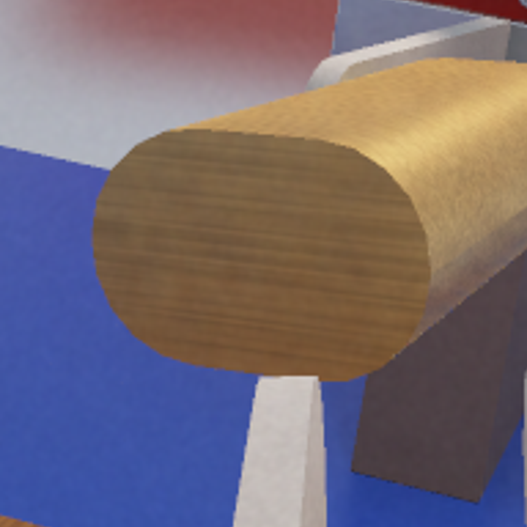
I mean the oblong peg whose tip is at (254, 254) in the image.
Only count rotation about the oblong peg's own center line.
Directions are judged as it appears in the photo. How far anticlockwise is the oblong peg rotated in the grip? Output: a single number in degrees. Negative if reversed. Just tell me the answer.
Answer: 8
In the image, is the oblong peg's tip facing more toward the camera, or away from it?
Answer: toward
